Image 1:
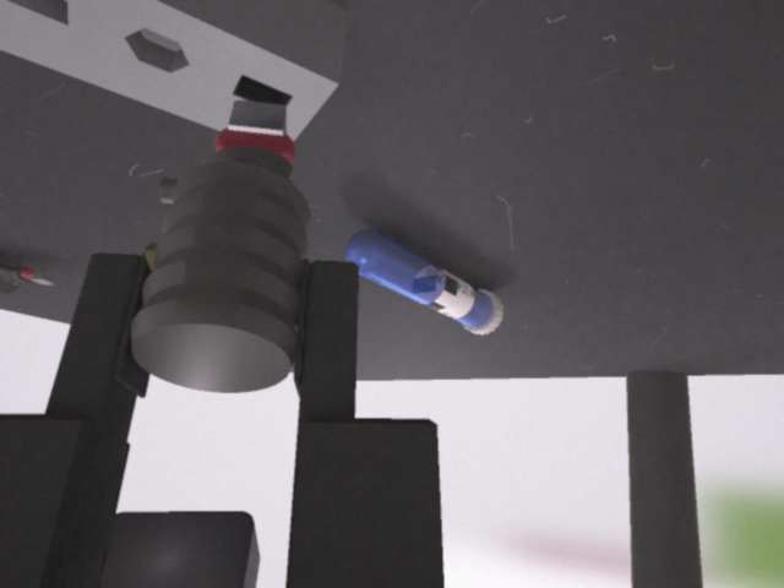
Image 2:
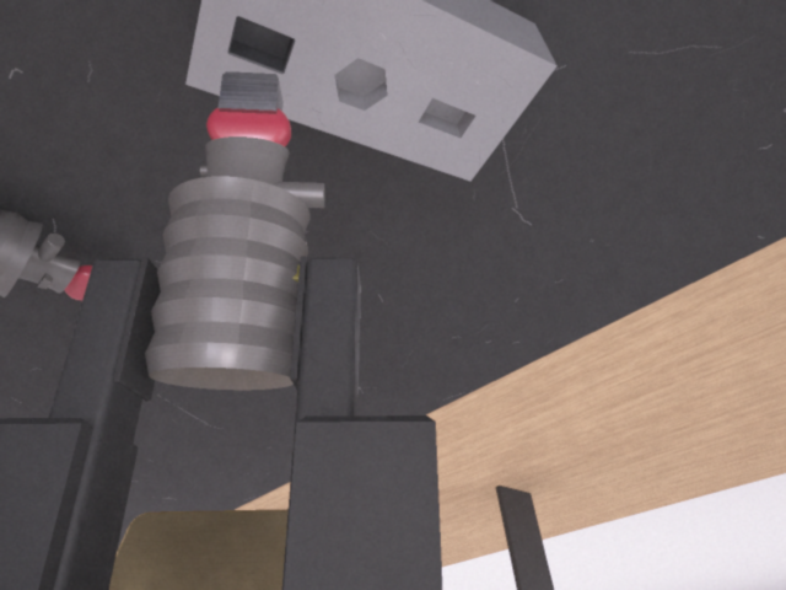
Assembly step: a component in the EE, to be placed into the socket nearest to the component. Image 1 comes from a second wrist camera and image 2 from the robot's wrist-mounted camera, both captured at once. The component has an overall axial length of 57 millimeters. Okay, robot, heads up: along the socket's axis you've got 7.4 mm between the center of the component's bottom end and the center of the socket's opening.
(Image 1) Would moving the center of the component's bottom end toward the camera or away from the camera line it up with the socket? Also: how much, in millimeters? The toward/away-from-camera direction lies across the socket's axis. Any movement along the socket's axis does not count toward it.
away, 4 mm

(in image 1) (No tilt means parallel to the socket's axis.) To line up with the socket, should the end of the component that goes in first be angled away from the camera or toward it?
toward

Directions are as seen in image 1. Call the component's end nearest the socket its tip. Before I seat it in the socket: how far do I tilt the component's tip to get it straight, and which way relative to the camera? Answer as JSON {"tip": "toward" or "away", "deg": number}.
{"tip": "toward", "deg": 19}

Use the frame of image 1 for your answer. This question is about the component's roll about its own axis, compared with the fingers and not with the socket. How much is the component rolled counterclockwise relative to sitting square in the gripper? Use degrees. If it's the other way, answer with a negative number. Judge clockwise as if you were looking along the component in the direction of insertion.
-4

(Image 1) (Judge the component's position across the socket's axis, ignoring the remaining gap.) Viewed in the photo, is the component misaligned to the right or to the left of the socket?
Right

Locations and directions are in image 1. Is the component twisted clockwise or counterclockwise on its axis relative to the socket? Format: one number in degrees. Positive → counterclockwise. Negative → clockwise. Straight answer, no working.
23

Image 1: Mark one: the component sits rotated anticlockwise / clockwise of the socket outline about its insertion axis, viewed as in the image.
anticlockwise
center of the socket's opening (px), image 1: (262, 95)
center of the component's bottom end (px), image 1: (262, 115)
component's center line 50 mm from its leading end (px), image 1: (222, 320)
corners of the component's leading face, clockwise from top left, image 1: (237, 99), (284, 105), (284, 130), (240, 125)
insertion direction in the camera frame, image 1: [0.10, -0.95, 0.29]
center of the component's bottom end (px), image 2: (254, 84)
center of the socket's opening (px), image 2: (261, 46)
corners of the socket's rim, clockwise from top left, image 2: (238, 17), (293, 40), (282, 73), (229, 53)
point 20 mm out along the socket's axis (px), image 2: (254, 105)
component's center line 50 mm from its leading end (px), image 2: (229, 335)
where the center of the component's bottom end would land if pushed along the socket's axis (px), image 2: (256, 63)
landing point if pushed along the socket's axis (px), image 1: (267, 85)

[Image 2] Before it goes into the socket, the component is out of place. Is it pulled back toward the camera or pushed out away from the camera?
Pushed out

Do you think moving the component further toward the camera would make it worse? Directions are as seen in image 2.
No
